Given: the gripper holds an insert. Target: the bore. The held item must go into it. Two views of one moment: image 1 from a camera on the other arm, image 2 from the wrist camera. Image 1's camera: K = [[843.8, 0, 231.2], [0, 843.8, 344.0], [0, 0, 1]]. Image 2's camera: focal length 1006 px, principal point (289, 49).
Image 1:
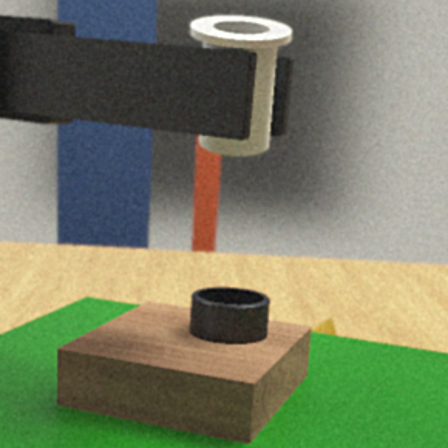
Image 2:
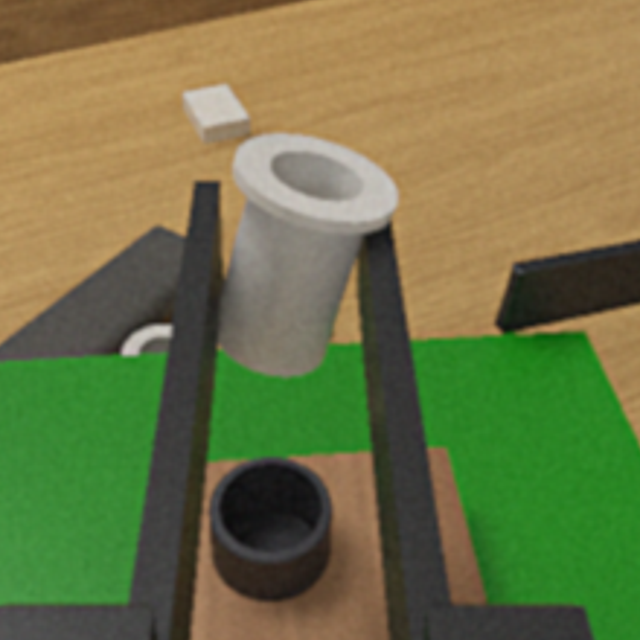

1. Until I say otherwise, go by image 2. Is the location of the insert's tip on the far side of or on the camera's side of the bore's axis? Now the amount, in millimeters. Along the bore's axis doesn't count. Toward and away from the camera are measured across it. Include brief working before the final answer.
Image 2: lower end at (269, 336), bore at (270, 505)
Image 1: lower end at (234, 143), bore at (230, 295)
Let g be the gap along the axis, d the offset away from image 2's camera, and s the offset to the right in image 2
s ≈ 0.2 mm
In image 2 it looks 25.0 mm out along the axis: 0.62 g + 0.78 d = 25.0
In image 1 it looks 41.3 mm out along the axis: 0.97 g - 0.09 d - 0.23 s = 41.3
Solving: g = 42.5 mm, d = -1.7 mm
=> Camera's side, 1.7 mm

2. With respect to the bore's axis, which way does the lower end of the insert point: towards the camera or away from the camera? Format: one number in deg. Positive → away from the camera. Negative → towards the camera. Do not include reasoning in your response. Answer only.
-6

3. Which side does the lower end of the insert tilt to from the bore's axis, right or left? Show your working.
Lower end at (269, 336)
30 mm back along its center line: (316, 176)
If it were straight, that would be at (267, 182)
The difference has a component of 49.7 px right
At about 6.66 px/mm, that's 49.7 / 6.66 = 7.5 mm
Its top leans asin(7.5 / 30) = 14° that way, so its lower end points left
=> Left
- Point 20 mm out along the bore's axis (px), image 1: (235, 226)
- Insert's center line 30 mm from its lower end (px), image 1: (241, 28)
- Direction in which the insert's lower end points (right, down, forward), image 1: [-0.06, 0.84, 0.54]
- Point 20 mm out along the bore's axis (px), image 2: (269, 426)
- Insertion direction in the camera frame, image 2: [0.00, 0.89, 0.46]
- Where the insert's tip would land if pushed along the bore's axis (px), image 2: (271, 514)
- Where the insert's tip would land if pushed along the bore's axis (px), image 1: (224, 295)
